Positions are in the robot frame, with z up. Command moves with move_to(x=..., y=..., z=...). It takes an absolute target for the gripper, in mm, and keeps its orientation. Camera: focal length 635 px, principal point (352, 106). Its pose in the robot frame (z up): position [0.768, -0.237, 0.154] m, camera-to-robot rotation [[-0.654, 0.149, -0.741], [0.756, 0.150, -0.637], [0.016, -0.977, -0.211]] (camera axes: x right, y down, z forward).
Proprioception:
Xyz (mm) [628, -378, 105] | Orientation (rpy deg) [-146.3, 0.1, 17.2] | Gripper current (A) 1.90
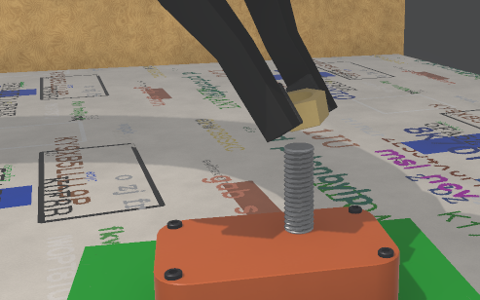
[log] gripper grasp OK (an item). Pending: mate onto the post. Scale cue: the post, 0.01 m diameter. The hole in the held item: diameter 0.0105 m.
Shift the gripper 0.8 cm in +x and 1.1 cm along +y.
move_to(x=636, y=-367, z=105)

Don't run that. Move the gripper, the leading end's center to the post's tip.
move_to(x=630, y=-377, z=97)
